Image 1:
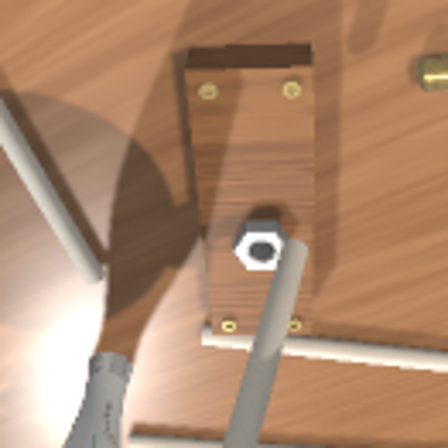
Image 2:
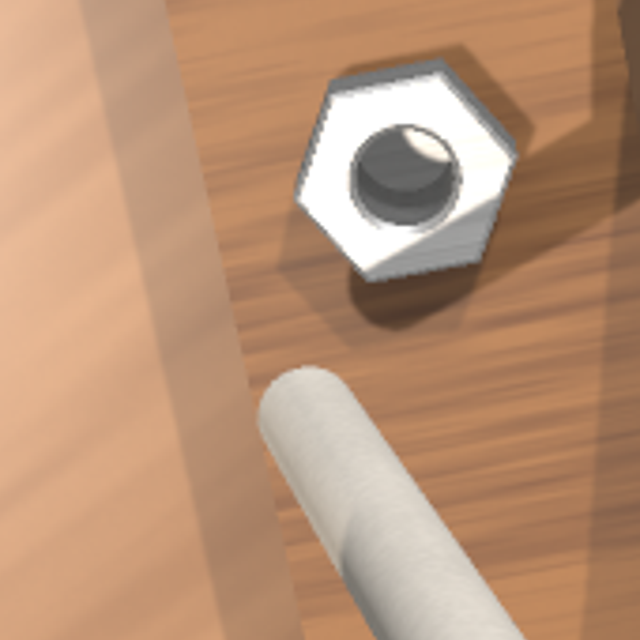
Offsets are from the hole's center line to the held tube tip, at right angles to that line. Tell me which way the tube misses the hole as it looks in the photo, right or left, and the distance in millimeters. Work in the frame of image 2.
Left, 6.0 millimeters
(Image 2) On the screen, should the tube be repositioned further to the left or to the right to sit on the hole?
It should be repositioned further to the right.
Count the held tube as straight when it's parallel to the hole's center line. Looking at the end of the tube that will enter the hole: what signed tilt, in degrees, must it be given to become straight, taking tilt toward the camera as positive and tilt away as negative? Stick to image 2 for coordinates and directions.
4.4°
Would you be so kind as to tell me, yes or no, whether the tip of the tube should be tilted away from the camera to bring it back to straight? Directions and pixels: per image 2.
No
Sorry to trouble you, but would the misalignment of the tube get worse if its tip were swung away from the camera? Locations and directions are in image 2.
Yes
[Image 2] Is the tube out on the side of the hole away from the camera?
Yes
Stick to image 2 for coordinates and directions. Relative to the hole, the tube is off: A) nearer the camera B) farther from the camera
B
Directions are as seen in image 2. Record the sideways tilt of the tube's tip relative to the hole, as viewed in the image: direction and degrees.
Left, 10.1°
